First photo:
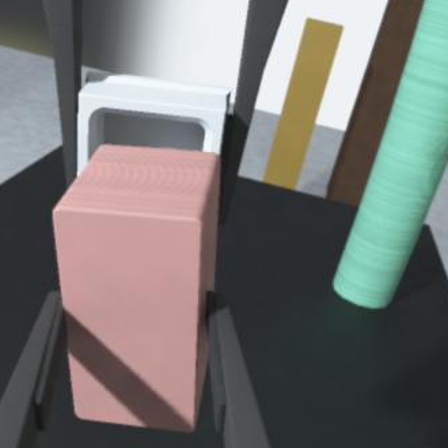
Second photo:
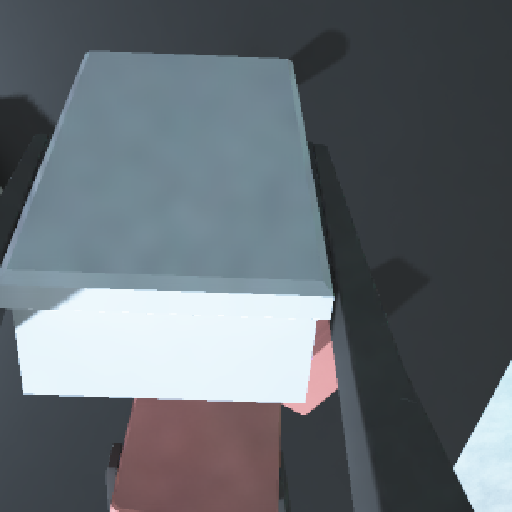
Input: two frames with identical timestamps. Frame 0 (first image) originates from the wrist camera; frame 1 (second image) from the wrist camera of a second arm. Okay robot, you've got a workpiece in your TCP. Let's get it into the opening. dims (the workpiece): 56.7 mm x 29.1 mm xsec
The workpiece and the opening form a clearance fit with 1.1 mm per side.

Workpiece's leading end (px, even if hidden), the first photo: (159, 252)
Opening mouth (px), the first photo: (143, 215)
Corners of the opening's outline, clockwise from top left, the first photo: (95, 113), (206, 125), (185, 302), (90, 291)
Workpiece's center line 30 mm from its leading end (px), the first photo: (134, 322)
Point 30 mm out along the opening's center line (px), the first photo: (131, 262)
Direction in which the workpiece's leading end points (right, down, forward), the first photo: [0.15, -0.55, 0.82]
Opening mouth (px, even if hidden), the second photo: (178, 249)
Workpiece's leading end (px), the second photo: (210, 384)
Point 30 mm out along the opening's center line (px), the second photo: (176, 364)
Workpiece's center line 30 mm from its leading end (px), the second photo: (194, 469)
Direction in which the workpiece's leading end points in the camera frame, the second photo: [0.13, -0.83, -0.55]
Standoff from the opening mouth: 3.1 cm
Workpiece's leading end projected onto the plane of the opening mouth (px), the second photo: (216, 266)
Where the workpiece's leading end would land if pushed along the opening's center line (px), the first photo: (168, 205)
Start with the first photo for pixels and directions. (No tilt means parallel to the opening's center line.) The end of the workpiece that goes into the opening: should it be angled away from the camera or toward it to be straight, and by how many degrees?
Away from the camera, 4°
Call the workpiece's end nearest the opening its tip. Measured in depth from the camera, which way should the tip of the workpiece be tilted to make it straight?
Away from the camera
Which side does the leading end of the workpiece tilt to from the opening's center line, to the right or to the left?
Right
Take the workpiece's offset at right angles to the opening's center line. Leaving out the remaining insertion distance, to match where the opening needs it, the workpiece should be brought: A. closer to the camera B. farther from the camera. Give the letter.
B
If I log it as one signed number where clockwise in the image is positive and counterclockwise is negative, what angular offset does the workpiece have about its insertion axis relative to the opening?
-4°
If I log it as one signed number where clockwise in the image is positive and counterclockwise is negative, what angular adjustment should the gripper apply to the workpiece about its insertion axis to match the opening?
4°
